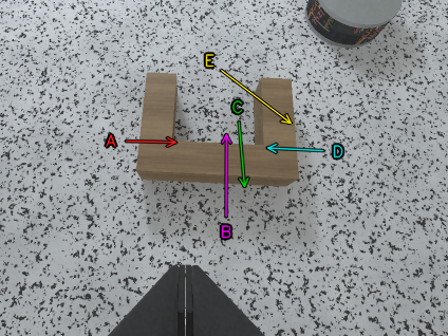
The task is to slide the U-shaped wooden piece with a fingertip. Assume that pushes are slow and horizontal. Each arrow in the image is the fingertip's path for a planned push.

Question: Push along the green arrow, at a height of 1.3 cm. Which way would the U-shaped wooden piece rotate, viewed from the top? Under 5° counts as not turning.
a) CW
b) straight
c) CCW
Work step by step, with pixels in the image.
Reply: The push goes from [238, 121] to [244, 186].
In the image, it goes mostly down.
The center of mass is at [216, 139].
The push's line passes right of the center of mass.
Pushing down, right of the center of mass, turns it clockwise.
Answer: a
